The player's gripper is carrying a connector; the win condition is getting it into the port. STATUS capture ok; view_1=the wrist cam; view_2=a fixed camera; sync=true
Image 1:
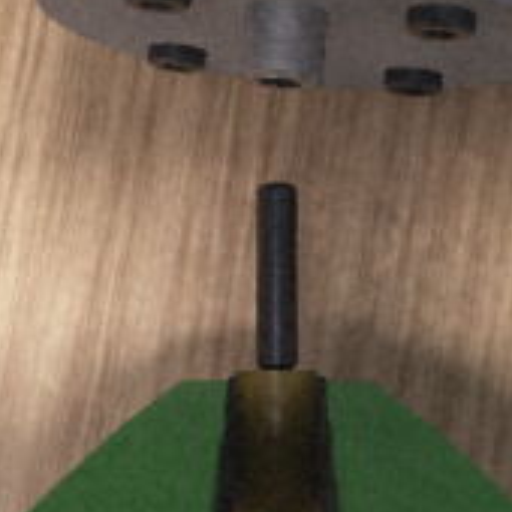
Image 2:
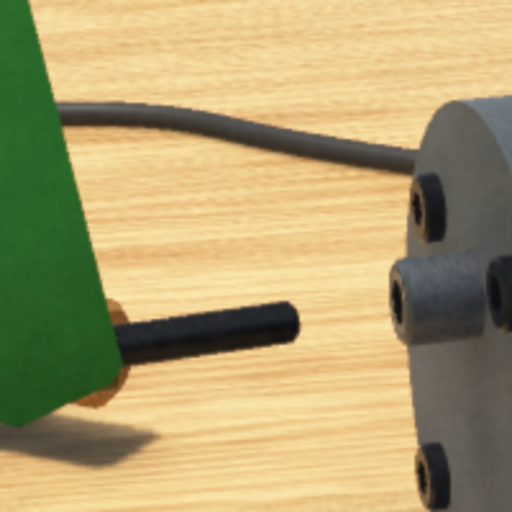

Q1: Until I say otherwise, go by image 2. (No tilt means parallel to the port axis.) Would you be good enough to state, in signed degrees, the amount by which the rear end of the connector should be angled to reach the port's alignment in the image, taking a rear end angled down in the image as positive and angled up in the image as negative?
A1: -3°
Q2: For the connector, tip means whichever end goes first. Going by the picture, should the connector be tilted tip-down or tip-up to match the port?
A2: tip-down
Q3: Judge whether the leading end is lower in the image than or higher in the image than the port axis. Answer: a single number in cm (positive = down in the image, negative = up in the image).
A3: 0.08
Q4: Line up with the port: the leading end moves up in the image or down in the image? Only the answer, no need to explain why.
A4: Up
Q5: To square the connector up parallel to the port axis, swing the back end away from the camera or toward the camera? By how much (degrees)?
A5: Away, 5°
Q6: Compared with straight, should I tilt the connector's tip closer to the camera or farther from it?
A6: Closer to the camera.
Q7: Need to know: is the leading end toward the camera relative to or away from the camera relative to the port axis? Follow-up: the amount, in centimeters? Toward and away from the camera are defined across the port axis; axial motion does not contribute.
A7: Toward, 0.05 cm
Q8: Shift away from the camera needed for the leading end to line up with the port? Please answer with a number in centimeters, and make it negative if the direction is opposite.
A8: 0.05
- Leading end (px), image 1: [276, 184]
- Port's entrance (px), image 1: [279, 82]
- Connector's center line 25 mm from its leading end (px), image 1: [276, 444]
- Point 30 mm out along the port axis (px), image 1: [247, 390]
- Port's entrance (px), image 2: [398, 302]
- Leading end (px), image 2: [295, 321]
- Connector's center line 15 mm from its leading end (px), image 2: [139, 343]
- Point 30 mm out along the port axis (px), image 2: [79, 333]
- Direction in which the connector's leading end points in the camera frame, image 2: [0.97, -0.12, 0.23]
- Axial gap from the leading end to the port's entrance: 0.99 cm
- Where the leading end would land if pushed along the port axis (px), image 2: [400, 310]
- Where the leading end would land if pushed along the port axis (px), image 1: [287, 84]
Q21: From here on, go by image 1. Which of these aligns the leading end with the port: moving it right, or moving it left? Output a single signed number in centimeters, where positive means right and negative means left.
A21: -0.08
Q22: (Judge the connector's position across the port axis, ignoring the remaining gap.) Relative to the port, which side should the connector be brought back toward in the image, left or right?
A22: Left
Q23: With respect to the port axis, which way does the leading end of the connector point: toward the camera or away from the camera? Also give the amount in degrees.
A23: Toward, 1°
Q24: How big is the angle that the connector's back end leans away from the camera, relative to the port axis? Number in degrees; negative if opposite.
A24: 1
